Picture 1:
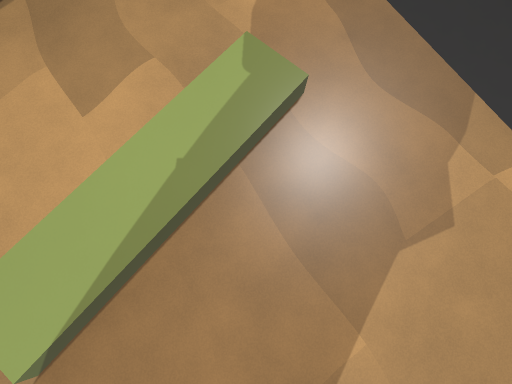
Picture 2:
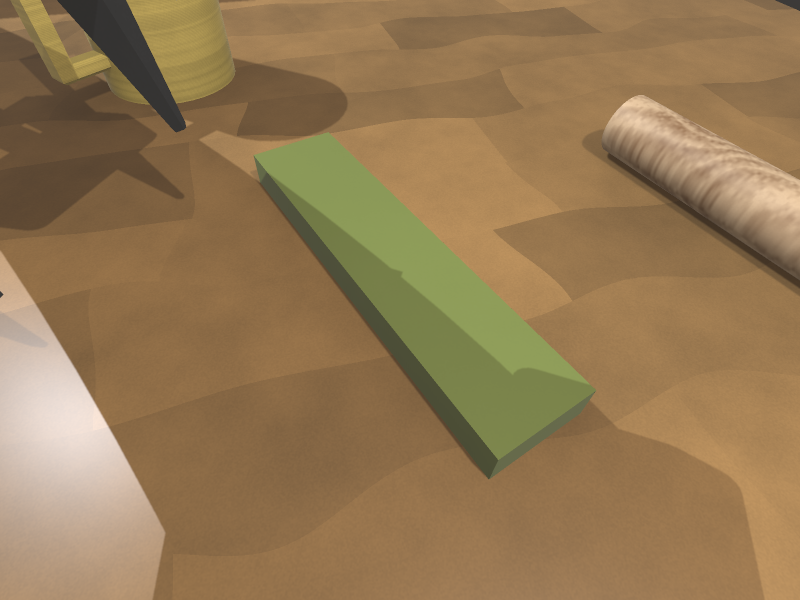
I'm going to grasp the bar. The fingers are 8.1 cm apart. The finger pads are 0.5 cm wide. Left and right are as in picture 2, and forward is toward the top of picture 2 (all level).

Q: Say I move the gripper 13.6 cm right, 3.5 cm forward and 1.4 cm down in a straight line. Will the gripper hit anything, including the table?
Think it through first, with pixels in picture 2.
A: Path of the gripper's tip: (106, 198) to (520, 178)
Height above the table: 5.2 cm to 3.7 cm
Nothing is in the way.
Answer: No.
